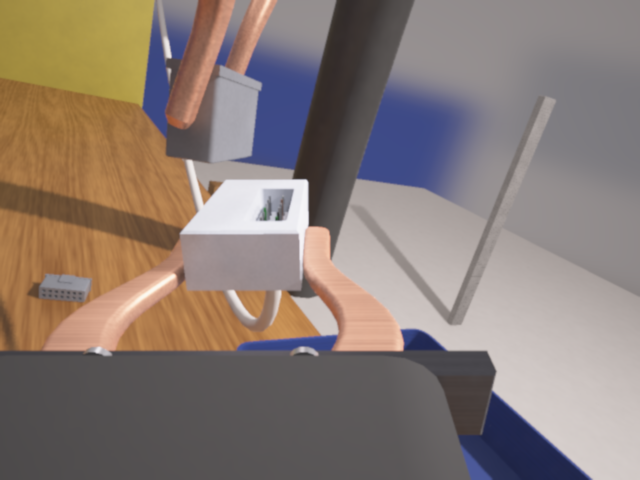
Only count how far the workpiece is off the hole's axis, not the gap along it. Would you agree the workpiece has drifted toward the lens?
Yes
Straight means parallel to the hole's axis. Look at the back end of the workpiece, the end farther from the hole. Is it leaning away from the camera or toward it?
Away
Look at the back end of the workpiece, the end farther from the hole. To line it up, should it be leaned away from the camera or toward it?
Toward it
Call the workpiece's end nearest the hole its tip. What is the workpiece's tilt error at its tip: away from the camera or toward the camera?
The tip is off by 5° toward the camera.
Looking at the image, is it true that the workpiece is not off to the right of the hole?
Yes
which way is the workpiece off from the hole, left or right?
left
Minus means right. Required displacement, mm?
-14.5 mm
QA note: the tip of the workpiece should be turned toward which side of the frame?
Right
